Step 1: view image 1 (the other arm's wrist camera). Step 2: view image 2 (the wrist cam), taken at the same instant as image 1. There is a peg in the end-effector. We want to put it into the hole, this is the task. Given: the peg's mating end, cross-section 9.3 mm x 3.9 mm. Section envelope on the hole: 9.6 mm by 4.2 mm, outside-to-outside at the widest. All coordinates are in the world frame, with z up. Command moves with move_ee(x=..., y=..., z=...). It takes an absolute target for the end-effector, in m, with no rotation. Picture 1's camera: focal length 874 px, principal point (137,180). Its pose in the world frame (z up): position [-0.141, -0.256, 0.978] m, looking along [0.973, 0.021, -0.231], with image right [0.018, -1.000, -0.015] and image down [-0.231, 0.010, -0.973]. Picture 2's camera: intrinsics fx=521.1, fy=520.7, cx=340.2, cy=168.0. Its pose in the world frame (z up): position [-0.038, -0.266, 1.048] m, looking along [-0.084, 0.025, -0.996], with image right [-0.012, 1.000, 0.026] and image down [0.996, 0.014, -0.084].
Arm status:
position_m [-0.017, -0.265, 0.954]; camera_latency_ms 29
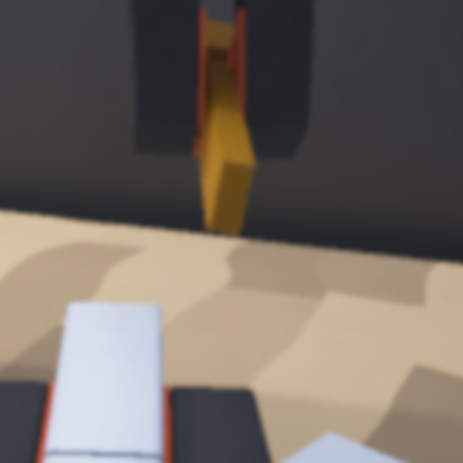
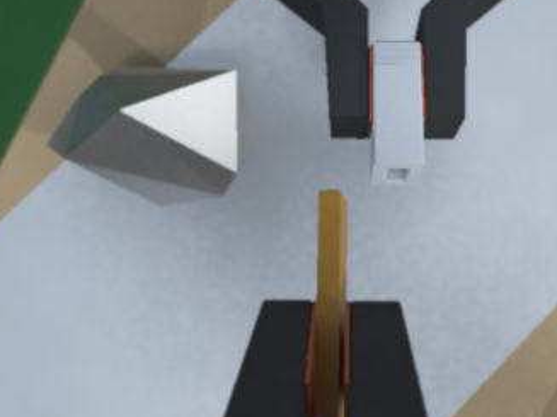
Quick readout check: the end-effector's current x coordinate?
-0.017 m

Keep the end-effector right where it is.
move_ee(x=-0.017, y=-0.265, z=0.954)
